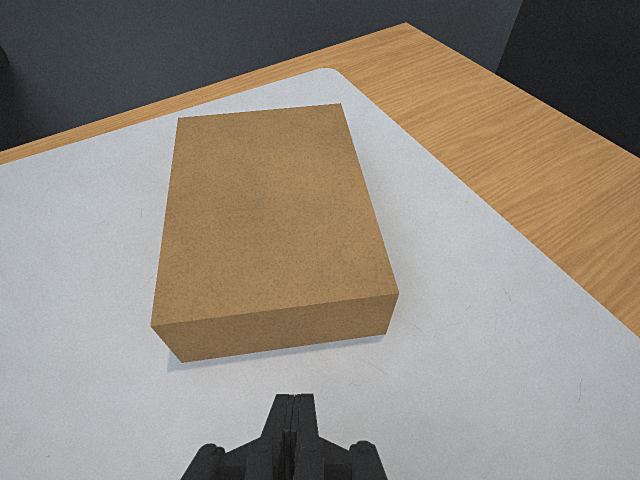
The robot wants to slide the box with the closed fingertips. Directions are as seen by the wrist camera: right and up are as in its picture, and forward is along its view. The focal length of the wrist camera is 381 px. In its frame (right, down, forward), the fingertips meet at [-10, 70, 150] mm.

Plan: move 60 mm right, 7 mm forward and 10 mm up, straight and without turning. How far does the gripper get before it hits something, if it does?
All the way

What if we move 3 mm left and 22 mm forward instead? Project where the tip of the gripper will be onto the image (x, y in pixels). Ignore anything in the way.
[290, 395]

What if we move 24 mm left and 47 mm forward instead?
[254, 375]

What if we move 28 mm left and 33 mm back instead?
[197, 468]

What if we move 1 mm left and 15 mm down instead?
[293, 457]

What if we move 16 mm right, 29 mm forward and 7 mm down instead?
[333, 405]

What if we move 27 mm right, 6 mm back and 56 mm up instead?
[366, 278]

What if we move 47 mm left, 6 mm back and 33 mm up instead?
[169, 339]

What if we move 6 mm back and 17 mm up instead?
[294, 380]
